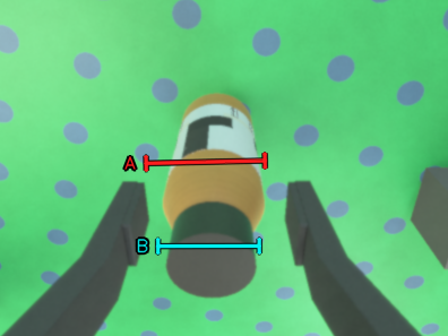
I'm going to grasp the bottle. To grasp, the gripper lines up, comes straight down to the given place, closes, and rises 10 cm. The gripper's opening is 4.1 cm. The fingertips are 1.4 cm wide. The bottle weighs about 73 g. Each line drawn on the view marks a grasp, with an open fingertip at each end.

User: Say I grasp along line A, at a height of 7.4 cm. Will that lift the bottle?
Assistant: No.
